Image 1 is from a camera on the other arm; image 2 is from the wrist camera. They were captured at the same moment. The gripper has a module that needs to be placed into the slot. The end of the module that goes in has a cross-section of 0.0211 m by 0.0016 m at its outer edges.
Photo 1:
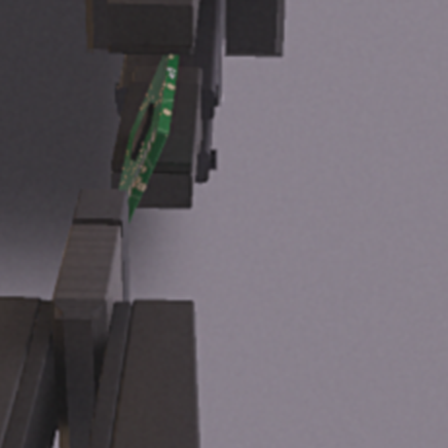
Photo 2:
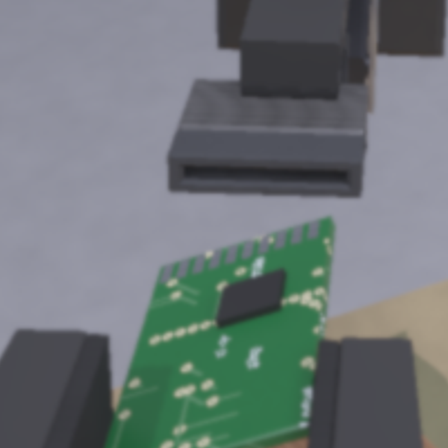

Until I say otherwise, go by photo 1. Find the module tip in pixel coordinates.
[137, 192]
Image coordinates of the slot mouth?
[106, 273]
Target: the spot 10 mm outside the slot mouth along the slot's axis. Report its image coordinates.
[115, 229]
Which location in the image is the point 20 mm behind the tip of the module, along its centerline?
[148, 127]
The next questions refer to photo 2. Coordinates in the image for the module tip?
[248, 245]
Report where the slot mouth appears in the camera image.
[265, 177]
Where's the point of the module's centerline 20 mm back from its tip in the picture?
[225, 353]
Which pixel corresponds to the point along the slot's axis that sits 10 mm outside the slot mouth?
[256, 217]
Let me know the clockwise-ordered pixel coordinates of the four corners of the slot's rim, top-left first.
[182, 168], [347, 173], [347, 186], [182, 181]
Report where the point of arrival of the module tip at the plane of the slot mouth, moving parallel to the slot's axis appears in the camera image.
[265, 162]
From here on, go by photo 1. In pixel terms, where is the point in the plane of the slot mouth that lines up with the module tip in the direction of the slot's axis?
[123, 272]
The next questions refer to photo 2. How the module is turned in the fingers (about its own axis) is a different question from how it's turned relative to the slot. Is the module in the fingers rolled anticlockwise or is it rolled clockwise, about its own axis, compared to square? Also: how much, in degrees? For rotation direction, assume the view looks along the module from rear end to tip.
21° anticlockwise
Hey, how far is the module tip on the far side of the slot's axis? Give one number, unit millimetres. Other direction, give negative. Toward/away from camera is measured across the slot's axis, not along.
-2.1
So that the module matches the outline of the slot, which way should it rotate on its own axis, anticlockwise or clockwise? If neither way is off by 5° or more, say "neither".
clockwise
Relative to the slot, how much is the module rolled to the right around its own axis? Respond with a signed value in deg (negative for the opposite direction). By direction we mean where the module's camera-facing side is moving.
-21
